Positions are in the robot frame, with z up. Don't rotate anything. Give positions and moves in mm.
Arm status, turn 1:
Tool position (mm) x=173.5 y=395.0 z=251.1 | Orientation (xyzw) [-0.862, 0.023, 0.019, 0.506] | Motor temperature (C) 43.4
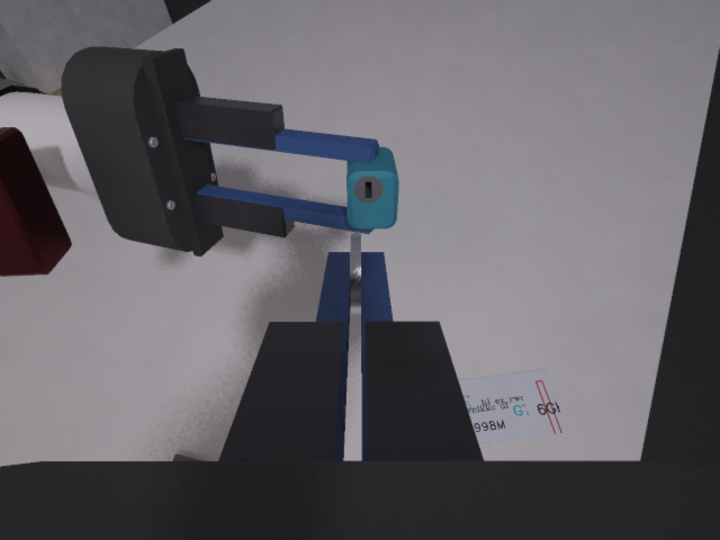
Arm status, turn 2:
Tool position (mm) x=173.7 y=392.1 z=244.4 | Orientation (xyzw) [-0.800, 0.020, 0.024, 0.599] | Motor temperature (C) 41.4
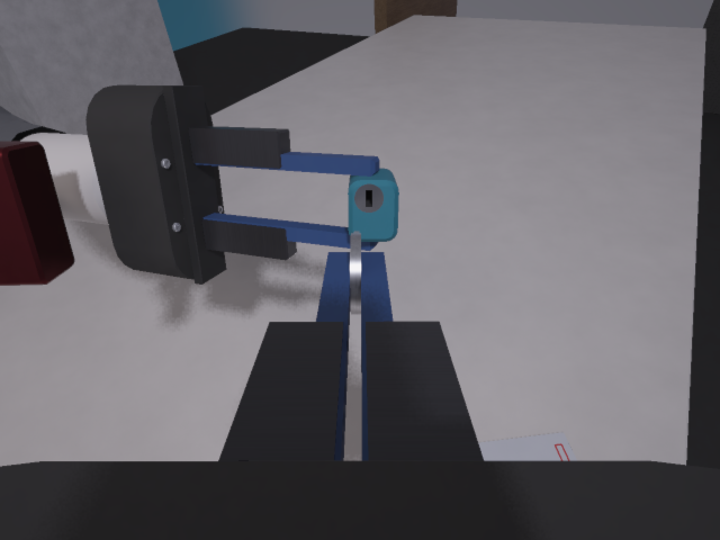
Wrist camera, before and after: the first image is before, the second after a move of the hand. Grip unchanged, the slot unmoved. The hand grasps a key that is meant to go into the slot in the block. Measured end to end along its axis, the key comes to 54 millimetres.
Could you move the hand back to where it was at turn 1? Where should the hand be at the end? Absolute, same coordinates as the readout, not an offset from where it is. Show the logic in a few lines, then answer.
Now at x=173.7 y=392.1 z=244.4
Move by x=-0.2 y=2.9 z=6.7
x: 173.7 - 0.2 = 173.5
y: 392.1 + 2.9 = 395.0
z: 244.4 + 6.7 = 251.1
=> x=173.5 y=395.0 z=251.1
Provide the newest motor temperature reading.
41.4 C
